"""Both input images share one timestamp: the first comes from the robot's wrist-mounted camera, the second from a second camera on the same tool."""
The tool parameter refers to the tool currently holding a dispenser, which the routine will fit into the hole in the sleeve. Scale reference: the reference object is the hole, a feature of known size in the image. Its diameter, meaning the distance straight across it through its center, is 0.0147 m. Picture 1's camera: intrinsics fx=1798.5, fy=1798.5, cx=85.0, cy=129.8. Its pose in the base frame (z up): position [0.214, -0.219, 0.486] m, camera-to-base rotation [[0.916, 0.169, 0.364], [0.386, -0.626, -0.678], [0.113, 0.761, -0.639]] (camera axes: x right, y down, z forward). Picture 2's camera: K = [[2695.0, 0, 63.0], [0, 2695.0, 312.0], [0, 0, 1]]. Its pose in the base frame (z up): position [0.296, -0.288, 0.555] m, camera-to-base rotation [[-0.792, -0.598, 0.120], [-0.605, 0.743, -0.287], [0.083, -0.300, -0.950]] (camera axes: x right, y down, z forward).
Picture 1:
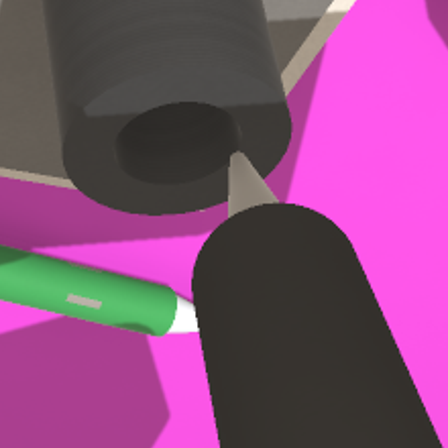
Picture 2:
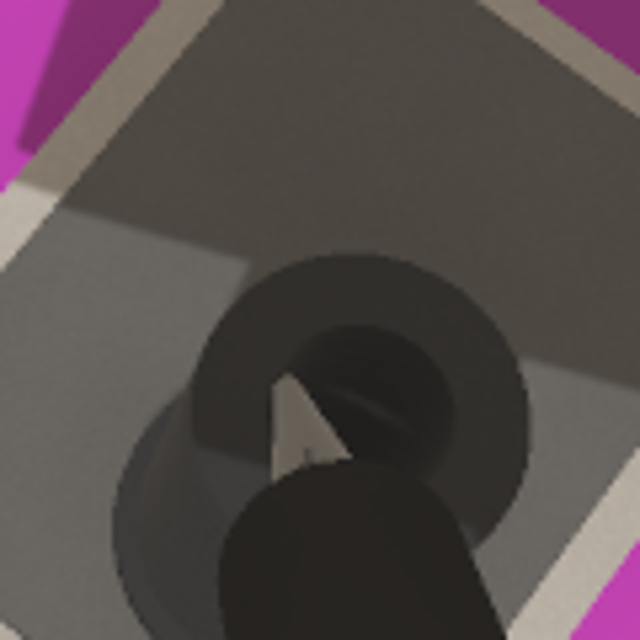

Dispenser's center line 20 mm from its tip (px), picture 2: (314, 477)
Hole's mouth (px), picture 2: (362, 416)
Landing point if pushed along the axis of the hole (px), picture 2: (280, 399)
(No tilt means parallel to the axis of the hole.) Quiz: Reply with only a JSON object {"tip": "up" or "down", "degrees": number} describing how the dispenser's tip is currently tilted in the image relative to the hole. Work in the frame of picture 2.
{"tip": "up", "degrees": 34}
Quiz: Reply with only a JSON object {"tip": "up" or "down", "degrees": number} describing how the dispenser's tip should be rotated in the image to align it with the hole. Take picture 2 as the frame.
{"tip": "down", "degrees": 34}
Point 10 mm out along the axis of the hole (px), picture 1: (190, 213)
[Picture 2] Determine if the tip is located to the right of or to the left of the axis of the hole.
Left
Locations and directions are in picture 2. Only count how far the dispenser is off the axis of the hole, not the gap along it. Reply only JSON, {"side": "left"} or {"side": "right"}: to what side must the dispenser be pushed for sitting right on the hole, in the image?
{"side": "right"}
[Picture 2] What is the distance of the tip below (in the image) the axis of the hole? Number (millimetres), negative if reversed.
-1.2
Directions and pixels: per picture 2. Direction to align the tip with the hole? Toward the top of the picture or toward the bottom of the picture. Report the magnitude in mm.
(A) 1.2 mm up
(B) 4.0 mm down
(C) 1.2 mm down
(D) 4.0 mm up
C
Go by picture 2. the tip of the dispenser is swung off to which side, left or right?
right
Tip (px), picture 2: (287, 387)
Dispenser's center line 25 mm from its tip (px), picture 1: (261, 234)
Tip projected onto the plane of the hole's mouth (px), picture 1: (233, 136)
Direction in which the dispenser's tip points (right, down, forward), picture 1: [-0.01, -0.28, 0.96]
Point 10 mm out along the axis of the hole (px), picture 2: (387, 380)
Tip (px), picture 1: (237, 159)
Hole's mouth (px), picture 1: (177, 144)
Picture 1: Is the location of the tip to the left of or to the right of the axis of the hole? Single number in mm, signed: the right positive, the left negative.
6.4
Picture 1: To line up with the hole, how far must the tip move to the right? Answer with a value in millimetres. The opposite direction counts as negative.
-6.4
